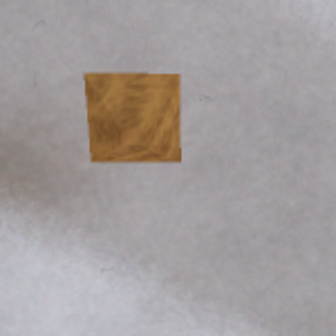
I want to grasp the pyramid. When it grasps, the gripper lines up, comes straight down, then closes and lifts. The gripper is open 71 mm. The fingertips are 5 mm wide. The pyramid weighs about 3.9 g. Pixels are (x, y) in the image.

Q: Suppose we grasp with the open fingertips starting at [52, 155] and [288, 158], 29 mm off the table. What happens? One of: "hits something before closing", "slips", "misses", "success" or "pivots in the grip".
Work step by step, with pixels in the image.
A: Way in: clear.
Between the pads: nothing. They close 13 mm short of it.
Answer: misses
